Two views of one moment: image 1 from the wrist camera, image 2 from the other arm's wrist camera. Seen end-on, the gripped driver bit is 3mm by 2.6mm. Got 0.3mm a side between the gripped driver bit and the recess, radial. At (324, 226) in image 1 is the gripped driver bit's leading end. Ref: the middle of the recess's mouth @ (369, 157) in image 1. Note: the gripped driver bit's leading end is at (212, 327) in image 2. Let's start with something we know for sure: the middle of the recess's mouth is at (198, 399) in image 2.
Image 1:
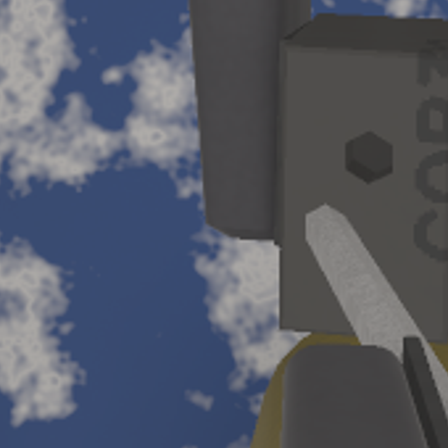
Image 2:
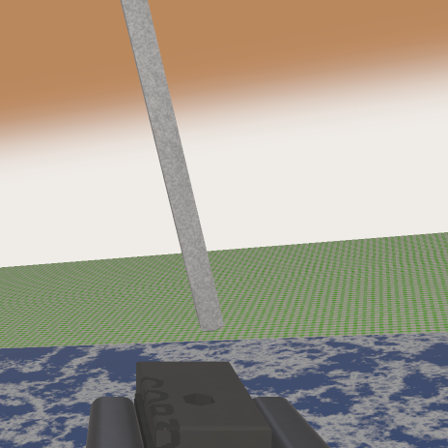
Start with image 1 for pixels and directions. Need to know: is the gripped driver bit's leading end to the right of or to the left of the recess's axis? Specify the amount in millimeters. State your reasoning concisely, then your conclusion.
Tip at (324, 226), recess at (369, 157)
Gap along the axis ≈ 7.5 mm
Pushed straight in, it lands at (341, 200)
Its miss has a component of 27.4 px left
Scale that way ≈ 14.11 px/mm
Offset = 27.4 / 14.11 = 1.9 mm
=> left, 1.9 mm
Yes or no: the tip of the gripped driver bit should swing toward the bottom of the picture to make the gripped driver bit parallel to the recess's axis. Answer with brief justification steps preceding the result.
Tip at (324, 226)
30 mm back along its center line: (384, 328)
If it were straight, that would be at (237, 357)
The difference has a component of 34.1 px toward the top of the picture
At about 17.99 px/mm, that's 34.1 / 17.99 = 1.9 mm
Its rear end leans asin(1.9 / 30) = 4° that way, so its tip points toward the bottom of the picture
=> no
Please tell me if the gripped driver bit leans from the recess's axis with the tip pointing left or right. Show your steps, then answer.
Tip at (324, 226)
30 mm back along its center line: (384, 328)
If it were straight, that would be at (237, 357)
The difference has a component of 143.7 px right
At about 18.24 px/mm, that's 143.7 / 18.24 = 7.9 mm
Its rear end leans asin(7.9 / 30) = 15° that way, so its tip points left
=> left
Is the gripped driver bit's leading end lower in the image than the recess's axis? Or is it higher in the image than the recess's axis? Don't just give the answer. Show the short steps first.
Tip at (324, 226), recess at (369, 157)
Gap along the axis ≈ 7.5 mm
Pushed straight in, it lands at (341, 200)
Its miss has a component of 44.8 px toward the bottom of the picture
Scale that way ≈ 13.95 px/mm
Offset = 44.8 / 13.95 = 3.2 mm
=> lower
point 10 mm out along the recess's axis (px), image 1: (348, 189)
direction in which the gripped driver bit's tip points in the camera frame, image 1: [-0.02, -0.01, 1.00]
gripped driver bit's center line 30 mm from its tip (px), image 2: (151, 72)
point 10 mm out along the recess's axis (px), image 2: (201, 313)
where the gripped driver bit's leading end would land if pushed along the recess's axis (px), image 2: (210, 388)
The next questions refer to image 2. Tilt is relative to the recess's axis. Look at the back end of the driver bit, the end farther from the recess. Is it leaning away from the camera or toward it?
Toward it
